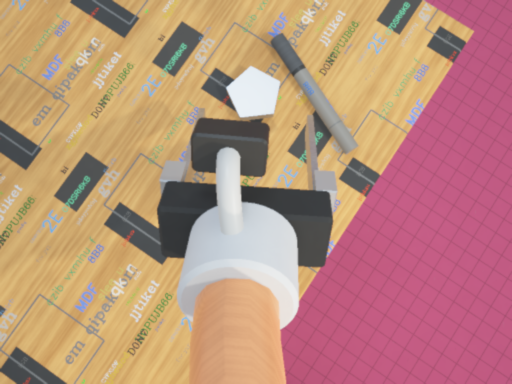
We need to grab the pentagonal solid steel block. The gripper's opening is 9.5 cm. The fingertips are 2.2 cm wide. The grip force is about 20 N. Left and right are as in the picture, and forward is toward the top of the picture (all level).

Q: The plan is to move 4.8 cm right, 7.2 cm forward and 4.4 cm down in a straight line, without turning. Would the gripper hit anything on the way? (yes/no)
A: yes
